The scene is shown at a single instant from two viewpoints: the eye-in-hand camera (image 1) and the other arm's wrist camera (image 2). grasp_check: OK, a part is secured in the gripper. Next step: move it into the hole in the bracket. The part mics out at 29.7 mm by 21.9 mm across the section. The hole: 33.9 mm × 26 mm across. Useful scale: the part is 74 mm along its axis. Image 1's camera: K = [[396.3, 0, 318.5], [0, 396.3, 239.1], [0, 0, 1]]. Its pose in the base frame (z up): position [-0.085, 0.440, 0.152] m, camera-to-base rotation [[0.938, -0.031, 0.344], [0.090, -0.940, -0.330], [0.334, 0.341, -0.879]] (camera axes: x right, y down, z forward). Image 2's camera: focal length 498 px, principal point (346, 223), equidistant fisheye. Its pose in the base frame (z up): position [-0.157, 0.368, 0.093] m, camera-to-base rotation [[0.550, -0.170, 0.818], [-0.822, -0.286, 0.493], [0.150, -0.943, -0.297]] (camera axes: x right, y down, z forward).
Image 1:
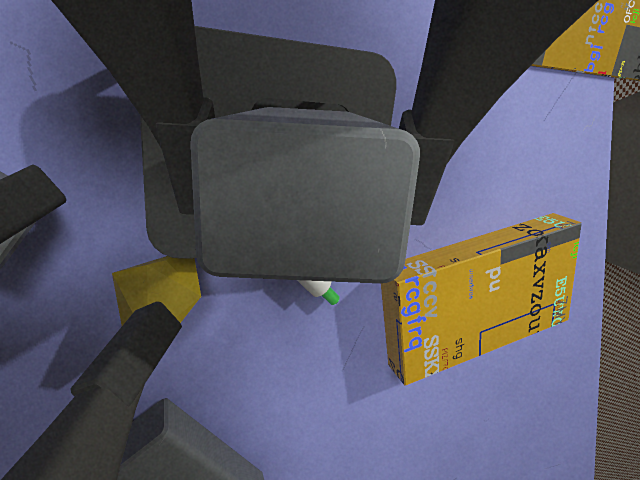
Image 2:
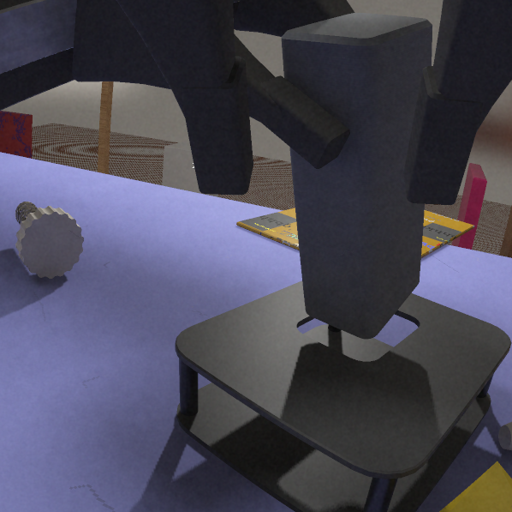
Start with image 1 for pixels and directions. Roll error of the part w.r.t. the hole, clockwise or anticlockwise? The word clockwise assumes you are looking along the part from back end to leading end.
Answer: anticlockwise
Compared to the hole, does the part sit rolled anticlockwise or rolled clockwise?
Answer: anticlockwise
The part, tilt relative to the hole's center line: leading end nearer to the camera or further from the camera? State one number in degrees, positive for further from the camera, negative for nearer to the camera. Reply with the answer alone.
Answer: +17
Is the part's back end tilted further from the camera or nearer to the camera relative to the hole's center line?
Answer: nearer
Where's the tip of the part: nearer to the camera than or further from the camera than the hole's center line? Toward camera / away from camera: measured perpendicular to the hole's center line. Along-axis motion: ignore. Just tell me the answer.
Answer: nearer
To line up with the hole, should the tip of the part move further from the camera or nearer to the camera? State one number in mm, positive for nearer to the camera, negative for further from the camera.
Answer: -1.0
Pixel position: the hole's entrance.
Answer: (301, 142)
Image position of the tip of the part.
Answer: (306, 146)
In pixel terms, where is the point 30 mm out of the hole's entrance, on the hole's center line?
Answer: (334, 157)
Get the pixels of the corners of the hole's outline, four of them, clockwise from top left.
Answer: (251, 96), (352, 105), (344, 182), (248, 180)
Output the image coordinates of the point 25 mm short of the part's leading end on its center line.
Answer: (306, 157)
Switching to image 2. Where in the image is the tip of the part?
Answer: (364, 297)
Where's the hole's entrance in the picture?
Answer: (361, 324)
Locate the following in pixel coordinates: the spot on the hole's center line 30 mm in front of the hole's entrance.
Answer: (379, 226)
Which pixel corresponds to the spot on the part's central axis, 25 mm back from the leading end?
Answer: (363, 222)
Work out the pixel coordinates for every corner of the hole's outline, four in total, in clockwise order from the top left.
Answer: (288, 326), (355, 292), (425, 321), (368, 366)
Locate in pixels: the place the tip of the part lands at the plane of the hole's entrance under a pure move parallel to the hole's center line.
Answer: (359, 325)
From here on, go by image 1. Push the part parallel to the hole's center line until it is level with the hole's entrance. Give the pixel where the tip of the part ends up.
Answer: (298, 142)
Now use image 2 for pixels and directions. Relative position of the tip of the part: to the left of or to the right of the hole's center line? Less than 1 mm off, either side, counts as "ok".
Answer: ok
